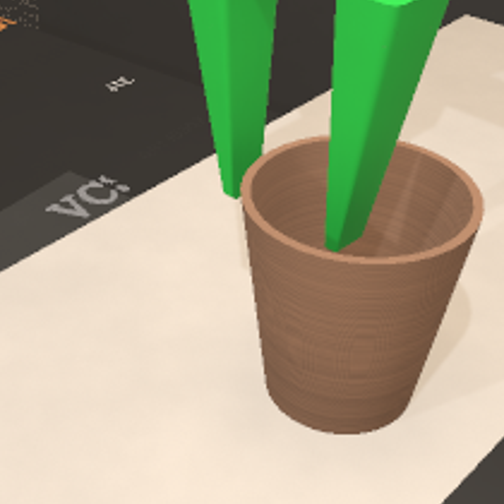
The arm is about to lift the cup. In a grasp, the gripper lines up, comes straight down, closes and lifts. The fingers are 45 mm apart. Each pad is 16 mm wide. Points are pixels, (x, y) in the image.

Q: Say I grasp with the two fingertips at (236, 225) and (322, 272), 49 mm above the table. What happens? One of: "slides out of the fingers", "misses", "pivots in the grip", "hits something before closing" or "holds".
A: holds
